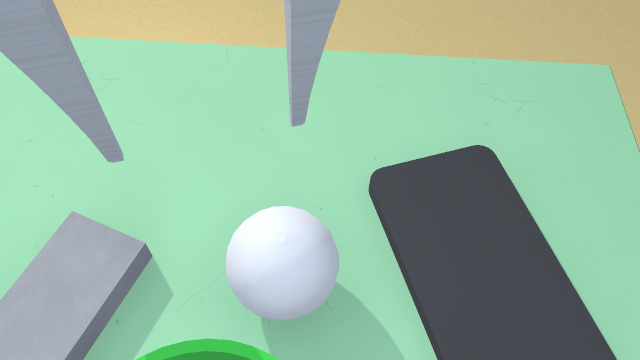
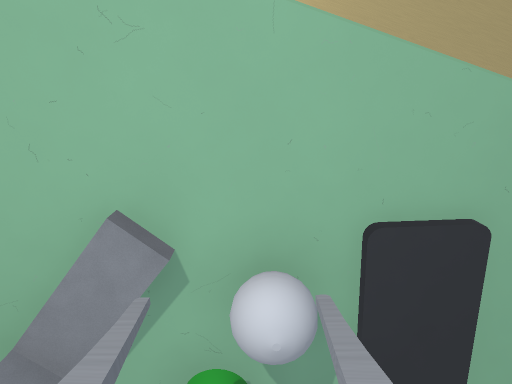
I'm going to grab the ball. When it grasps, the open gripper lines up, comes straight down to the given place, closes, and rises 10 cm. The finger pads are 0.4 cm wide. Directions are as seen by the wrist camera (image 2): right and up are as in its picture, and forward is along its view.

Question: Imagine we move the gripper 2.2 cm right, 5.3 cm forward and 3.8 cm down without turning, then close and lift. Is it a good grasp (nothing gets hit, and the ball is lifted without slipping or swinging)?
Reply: Yes

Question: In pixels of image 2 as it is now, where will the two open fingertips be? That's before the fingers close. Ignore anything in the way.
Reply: (215, 336) and (336, 333)

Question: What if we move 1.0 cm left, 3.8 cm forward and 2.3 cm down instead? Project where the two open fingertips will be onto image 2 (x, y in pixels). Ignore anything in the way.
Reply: (152, 320) and (284, 318)

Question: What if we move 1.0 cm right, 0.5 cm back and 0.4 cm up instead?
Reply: (169, 295) and (340, 292)

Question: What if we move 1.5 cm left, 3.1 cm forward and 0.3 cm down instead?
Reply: (140, 288) and (277, 286)

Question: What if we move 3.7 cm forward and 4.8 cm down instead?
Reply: (171, 366) and (303, 364)

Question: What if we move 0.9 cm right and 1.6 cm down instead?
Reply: (171, 337) and (336, 334)

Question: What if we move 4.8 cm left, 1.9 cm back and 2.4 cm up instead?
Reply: (10, 253) and (200, 251)
